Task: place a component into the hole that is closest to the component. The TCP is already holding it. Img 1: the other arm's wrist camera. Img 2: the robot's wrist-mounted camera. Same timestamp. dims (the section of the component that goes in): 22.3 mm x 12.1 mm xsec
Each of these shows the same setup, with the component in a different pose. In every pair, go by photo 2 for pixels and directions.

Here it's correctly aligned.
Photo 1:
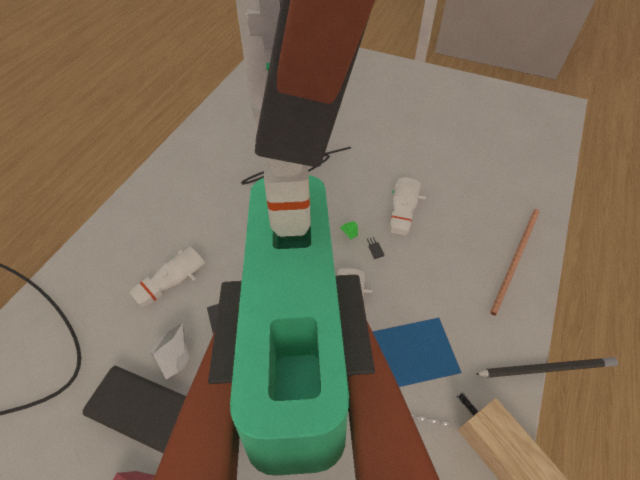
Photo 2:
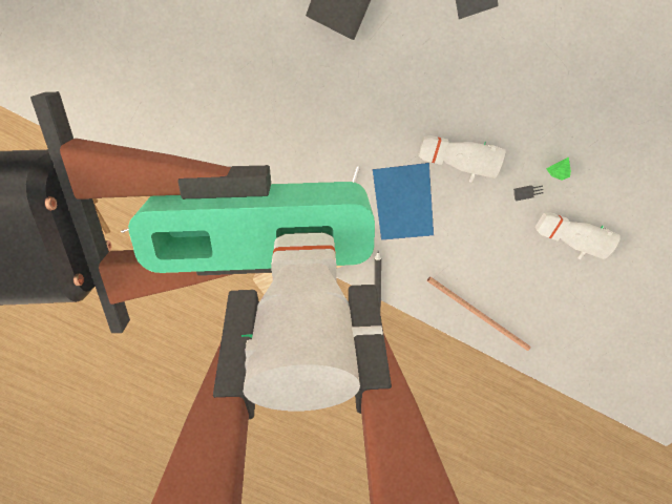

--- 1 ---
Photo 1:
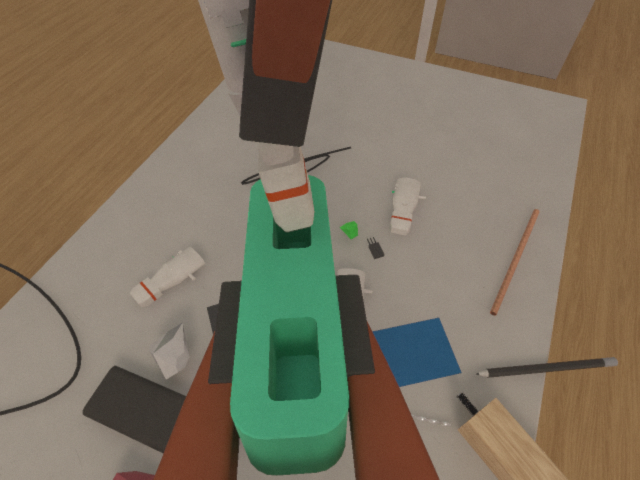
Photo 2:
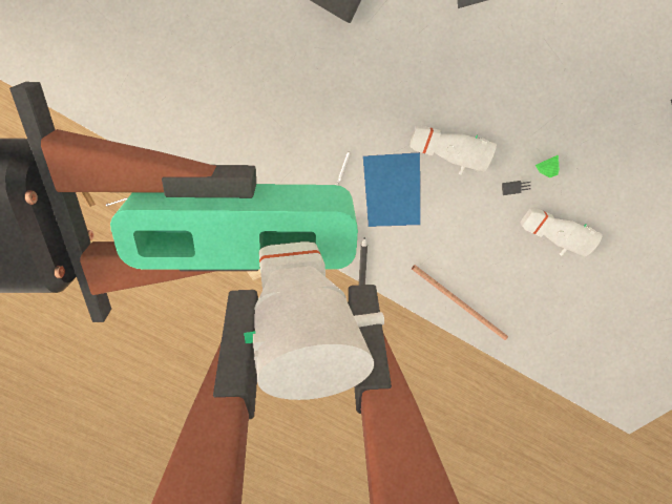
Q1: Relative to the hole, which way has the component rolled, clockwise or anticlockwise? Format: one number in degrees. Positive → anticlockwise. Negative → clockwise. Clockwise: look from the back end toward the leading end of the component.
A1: 3

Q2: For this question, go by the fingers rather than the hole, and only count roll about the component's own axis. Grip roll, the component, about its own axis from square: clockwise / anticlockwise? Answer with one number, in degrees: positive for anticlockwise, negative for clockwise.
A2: 1

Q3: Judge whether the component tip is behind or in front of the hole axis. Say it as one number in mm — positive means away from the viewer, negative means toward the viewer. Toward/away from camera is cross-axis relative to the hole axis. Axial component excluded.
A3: 2.0

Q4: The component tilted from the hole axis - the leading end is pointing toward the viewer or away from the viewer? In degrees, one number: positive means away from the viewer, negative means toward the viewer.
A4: 11

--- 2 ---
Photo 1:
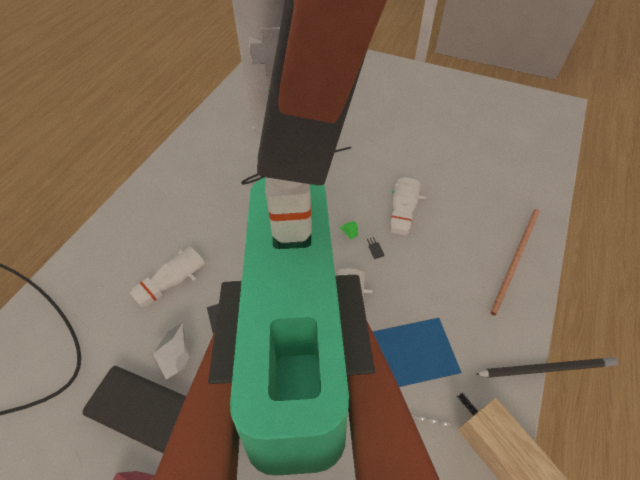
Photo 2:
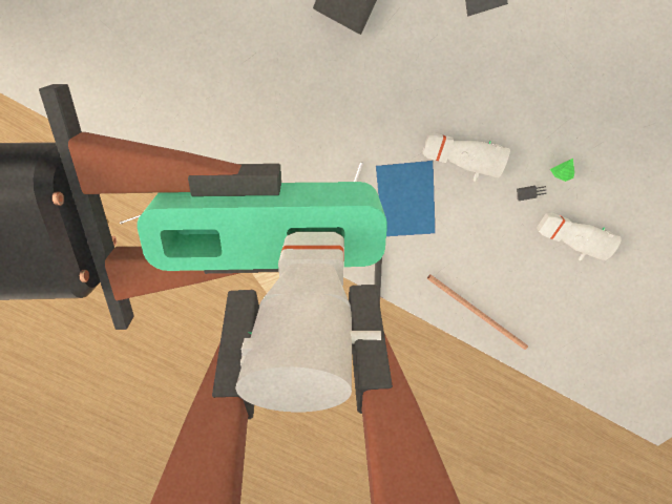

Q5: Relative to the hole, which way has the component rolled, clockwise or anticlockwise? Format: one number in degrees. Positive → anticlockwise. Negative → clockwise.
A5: 1

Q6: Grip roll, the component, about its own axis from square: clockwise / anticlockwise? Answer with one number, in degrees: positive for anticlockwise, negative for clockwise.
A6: 0

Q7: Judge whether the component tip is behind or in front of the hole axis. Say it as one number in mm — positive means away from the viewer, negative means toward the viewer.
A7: 0.1

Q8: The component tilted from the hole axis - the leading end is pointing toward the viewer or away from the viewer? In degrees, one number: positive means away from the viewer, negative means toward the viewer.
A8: 0

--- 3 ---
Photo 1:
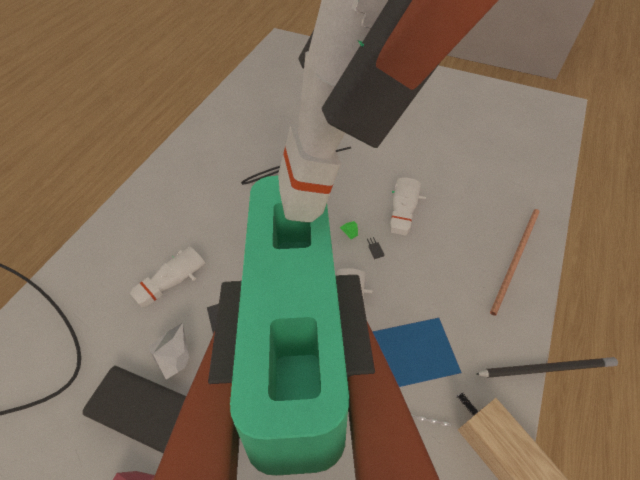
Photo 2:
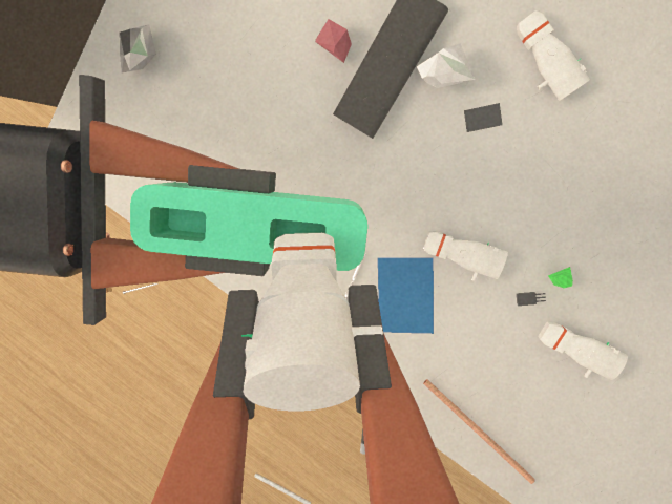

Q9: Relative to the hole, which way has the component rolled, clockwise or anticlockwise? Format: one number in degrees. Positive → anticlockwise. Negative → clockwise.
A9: 7

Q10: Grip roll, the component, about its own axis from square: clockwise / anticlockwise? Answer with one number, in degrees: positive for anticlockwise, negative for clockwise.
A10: 0

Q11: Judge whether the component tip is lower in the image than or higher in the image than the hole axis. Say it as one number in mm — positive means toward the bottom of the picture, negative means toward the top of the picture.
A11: 2.1

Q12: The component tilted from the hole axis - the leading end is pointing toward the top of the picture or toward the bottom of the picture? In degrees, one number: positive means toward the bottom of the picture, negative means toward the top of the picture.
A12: -18

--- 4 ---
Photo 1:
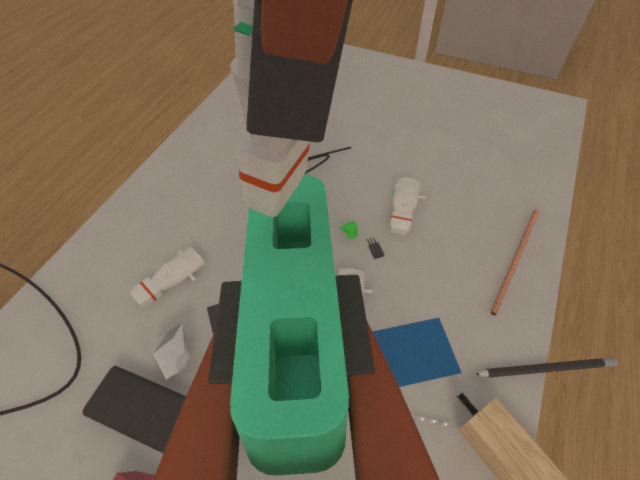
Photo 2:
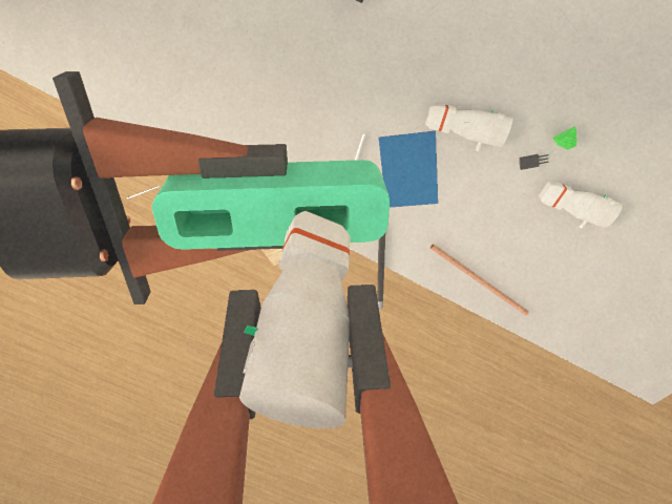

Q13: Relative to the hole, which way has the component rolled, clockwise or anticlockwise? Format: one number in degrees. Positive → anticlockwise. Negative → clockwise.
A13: -26

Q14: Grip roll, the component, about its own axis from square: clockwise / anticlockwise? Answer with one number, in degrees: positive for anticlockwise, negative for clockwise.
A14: -25

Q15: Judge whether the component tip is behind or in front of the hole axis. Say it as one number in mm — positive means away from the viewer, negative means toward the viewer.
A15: -4.5

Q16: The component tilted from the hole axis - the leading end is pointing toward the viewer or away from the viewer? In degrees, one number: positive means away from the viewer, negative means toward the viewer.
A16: -7

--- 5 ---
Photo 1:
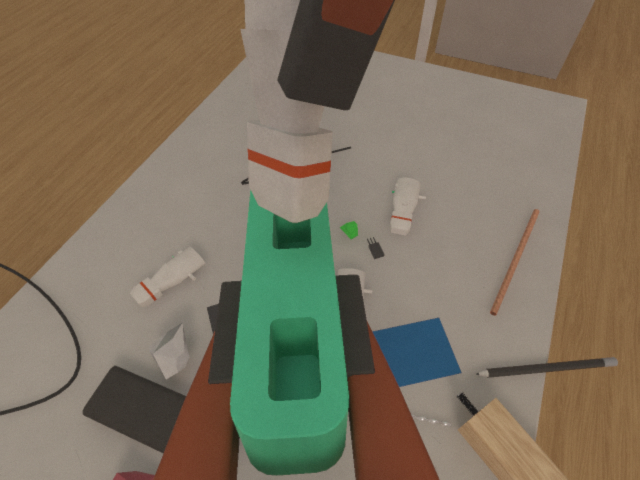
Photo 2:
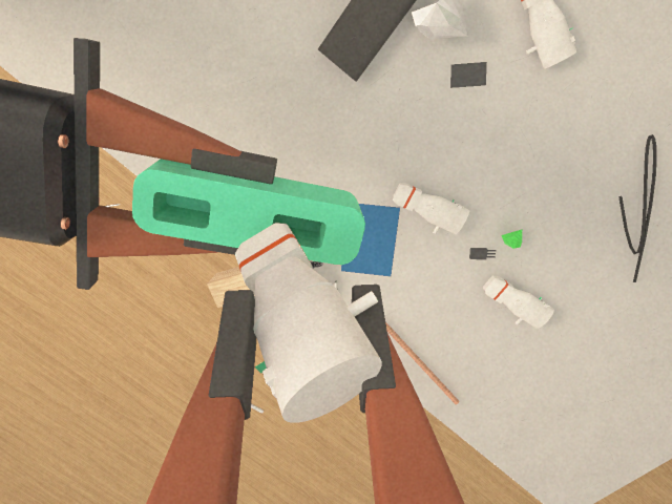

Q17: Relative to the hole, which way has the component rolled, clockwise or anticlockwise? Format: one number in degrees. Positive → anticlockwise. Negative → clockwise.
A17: 39

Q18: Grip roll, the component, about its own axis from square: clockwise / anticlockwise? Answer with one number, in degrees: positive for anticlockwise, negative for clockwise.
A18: 23

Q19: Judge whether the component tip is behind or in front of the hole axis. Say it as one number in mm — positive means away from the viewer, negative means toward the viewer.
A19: -1.2

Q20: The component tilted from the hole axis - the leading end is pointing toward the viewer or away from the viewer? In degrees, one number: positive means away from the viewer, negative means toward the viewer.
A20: -6
